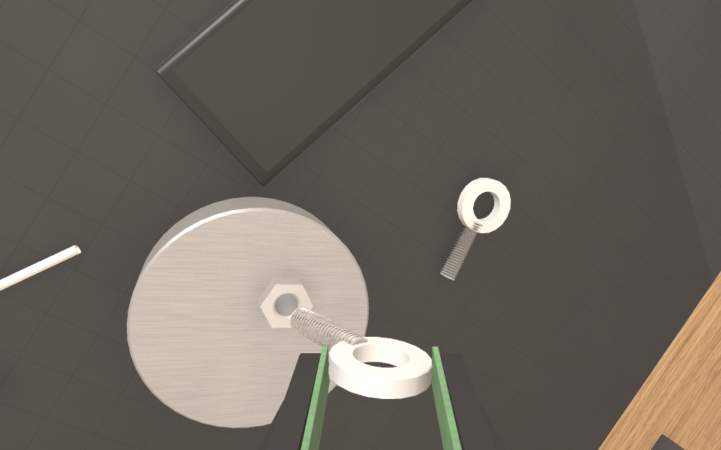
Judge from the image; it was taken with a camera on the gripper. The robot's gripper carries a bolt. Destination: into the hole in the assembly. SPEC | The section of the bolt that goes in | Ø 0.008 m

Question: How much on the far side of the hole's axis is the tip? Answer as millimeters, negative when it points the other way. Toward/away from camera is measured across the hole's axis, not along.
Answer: -9
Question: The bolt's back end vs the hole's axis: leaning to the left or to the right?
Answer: right
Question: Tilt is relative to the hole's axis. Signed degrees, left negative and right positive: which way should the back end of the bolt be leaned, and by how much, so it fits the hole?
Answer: -21°
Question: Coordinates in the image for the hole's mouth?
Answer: (287, 306)
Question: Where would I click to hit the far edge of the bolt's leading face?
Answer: (303, 328)
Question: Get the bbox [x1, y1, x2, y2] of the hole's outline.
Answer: [275, 295, 298, 317]
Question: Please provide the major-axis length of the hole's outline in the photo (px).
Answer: 24 px
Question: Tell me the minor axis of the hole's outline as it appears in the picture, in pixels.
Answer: 21 px
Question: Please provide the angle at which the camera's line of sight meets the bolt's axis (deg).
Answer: 37°
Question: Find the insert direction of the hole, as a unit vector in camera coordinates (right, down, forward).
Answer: [-0.30, -0.23, 0.93]
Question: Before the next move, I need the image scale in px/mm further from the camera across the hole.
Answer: 2.4
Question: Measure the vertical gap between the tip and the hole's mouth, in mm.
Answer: 31 mm
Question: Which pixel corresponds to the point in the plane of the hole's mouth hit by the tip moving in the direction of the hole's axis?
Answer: (284, 284)
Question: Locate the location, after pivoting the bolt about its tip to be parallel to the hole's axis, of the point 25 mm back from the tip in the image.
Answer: (317, 358)
